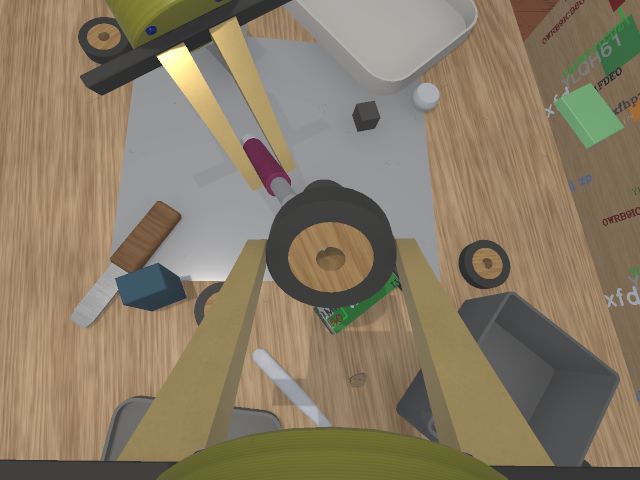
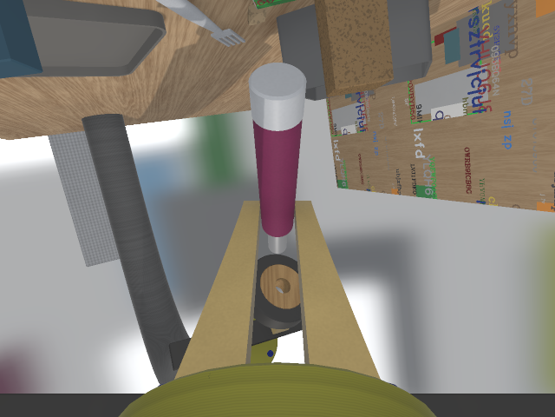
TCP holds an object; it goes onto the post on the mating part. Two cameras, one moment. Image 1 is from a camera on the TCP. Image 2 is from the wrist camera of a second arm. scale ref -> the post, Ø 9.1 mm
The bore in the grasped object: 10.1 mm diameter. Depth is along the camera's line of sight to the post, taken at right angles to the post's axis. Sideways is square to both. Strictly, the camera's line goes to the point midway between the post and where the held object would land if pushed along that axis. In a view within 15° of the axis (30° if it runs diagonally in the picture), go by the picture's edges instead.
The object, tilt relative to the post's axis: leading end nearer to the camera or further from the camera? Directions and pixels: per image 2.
Further
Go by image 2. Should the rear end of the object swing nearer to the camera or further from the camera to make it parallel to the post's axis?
Further
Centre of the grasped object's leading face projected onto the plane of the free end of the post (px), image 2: [284, 255]
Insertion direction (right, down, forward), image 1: [-0.36, -0.50, 0.79]
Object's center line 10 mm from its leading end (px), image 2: [277, 292]
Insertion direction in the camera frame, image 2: [0.00, -0.53, -0.85]
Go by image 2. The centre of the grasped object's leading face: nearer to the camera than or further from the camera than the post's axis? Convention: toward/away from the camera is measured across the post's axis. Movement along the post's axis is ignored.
Nearer
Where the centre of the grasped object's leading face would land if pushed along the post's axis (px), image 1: [293, 191]
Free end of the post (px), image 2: [277, 245]
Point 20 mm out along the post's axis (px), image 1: [305, 222]
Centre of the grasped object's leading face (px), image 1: [330, 240]
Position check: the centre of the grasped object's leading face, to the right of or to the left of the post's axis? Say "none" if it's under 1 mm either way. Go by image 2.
Right
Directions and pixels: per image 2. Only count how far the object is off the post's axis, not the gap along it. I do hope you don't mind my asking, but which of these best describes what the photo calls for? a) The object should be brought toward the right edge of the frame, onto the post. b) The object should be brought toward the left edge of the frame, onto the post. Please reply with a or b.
b
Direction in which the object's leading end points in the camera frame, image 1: [0.02, -0.53, 0.85]
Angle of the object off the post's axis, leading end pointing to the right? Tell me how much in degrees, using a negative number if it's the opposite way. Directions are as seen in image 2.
20
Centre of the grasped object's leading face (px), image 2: [282, 285]
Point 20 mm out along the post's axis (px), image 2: [277, 260]
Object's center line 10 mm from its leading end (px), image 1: [330, 256]
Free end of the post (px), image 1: [291, 203]
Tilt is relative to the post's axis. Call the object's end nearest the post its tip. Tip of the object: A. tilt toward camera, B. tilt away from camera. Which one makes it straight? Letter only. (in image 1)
A
